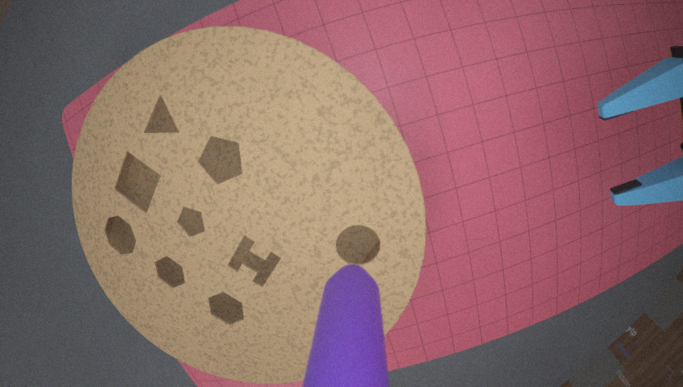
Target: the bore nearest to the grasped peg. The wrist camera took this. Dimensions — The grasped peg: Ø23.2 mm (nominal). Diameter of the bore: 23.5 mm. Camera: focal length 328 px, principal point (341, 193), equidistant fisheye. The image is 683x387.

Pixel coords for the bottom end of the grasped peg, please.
(352, 279)
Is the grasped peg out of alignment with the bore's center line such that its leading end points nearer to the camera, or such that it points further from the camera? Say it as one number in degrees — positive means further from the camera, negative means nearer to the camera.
5
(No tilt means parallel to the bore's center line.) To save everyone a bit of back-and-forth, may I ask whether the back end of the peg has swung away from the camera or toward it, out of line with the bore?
Toward
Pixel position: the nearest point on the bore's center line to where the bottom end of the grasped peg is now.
(358, 274)
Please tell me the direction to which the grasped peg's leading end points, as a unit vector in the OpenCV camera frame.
[0.05, -0.20, 0.98]
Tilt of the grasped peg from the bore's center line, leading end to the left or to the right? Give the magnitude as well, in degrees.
1° right
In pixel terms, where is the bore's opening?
(358, 245)
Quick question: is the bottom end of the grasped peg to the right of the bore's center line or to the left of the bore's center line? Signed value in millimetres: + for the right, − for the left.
-3.0
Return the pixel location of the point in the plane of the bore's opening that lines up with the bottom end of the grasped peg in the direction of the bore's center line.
(352, 250)
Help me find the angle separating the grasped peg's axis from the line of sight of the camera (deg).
26
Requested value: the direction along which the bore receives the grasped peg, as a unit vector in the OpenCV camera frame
[0.04, -0.28, 0.96]
